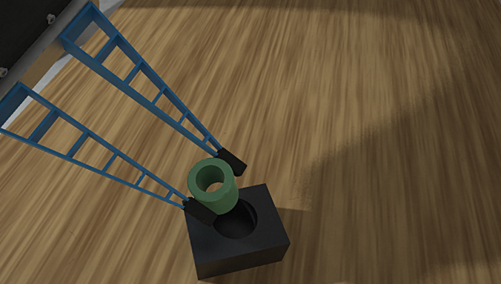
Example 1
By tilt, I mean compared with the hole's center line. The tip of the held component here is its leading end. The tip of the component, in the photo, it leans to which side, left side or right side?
right
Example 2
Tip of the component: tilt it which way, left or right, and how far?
9° to the left
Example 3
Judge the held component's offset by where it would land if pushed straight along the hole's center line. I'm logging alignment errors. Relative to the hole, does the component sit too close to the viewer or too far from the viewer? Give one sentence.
It sits too far from the viewer.
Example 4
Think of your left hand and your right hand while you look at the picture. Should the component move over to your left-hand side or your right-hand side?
It should move over to the right-hand side.
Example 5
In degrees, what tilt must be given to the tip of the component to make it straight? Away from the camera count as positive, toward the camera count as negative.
-13°
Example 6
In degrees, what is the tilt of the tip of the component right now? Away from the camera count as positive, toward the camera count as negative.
+13°
